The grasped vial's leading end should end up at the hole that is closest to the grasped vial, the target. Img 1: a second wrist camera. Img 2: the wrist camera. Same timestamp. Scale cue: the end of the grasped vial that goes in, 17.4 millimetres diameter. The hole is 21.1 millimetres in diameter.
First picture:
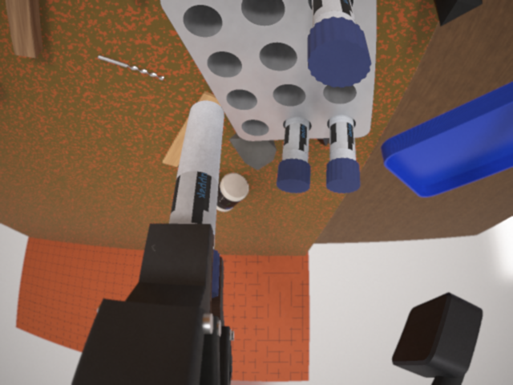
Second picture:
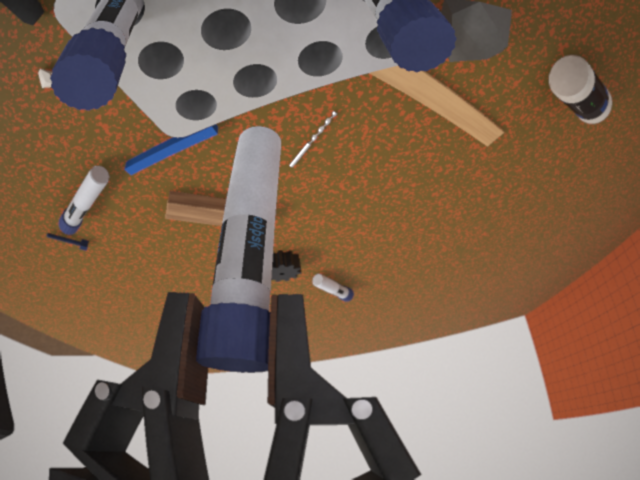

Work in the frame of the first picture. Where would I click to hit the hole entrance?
(224, 64)
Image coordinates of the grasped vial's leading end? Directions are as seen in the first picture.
(207, 112)
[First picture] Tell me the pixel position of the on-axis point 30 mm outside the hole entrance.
(213, 102)
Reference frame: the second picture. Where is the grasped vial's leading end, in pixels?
(260, 141)
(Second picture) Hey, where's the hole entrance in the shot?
(255, 81)
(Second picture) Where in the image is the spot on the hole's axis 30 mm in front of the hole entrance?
(259, 125)
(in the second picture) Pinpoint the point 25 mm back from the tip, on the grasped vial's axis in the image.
(253, 187)
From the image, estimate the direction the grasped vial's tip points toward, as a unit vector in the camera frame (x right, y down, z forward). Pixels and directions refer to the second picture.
[-0.01, -0.85, 0.53]
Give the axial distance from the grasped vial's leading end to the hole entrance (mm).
37.7 mm
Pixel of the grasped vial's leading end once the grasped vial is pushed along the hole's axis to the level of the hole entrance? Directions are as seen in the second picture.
(254, 84)
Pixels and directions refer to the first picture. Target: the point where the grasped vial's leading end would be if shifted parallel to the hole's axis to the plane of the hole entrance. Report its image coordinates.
(221, 64)
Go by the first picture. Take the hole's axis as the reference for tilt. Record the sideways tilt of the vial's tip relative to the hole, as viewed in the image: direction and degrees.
Left, 5°
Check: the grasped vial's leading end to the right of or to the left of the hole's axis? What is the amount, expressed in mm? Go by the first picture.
left, 1.6 mm
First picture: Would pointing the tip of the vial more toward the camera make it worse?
No
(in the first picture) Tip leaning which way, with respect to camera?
Away from the camera.
